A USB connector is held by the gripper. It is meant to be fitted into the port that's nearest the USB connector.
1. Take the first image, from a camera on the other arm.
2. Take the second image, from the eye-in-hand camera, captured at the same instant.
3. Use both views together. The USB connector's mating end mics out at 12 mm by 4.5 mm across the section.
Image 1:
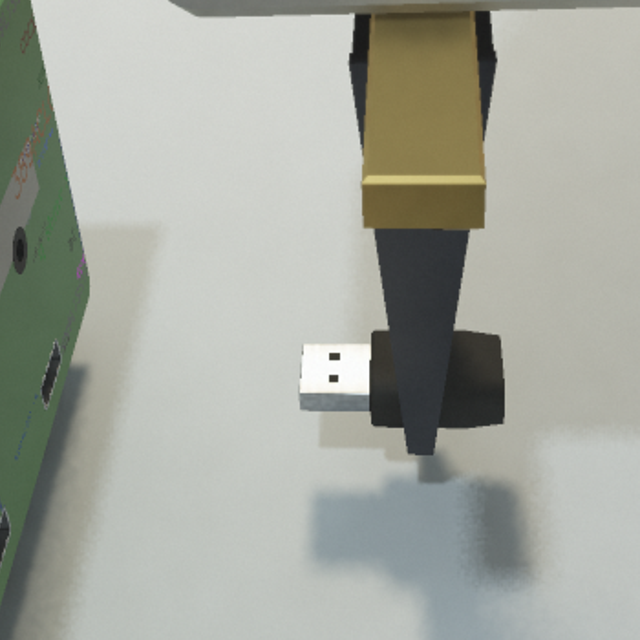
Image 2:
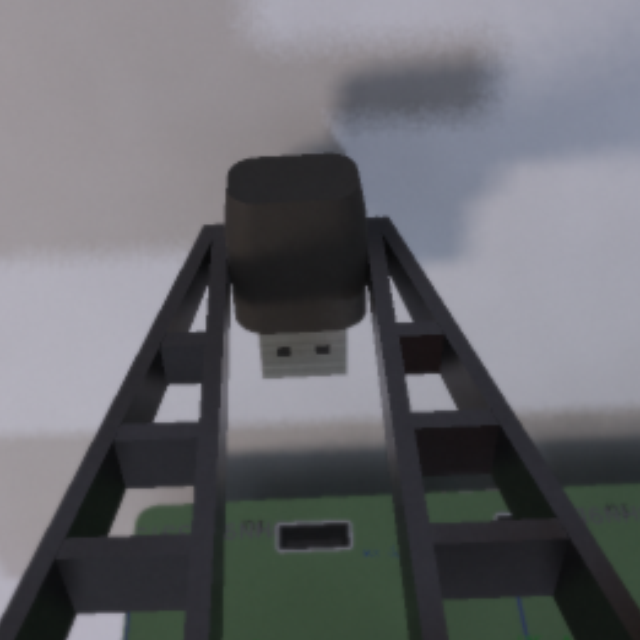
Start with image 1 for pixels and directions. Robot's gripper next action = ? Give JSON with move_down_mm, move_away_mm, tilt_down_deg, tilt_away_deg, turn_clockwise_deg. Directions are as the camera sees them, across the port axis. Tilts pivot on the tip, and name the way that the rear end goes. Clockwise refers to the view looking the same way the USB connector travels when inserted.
{"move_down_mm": 0.2, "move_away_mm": 0.0, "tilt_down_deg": 0, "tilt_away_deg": 0, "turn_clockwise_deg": 0}
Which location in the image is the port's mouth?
(51, 374)
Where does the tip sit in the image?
(301, 376)
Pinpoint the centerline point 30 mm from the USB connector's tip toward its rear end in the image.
(478, 378)
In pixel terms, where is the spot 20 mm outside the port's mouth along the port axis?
(161, 375)
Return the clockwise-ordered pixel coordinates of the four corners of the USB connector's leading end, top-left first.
(302, 343), (304, 361), (300, 411), (298, 393)
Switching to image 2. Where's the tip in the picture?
(304, 366)
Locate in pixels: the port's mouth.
(314, 536)
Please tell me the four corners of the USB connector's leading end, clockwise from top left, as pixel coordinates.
(262, 356), (345, 352), (347, 375), (262, 380)
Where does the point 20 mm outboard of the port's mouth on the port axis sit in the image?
(310, 467)
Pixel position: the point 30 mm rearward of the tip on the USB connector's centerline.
(294, 202)
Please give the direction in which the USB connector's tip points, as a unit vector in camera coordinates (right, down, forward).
[0.06, 0.75, 0.66]
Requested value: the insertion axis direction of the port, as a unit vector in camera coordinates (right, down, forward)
[0.05, 0.75, 0.66]
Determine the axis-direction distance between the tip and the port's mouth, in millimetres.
45 mm
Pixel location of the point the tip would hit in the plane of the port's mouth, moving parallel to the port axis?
(313, 536)
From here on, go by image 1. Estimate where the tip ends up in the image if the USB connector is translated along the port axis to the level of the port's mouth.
(51, 373)
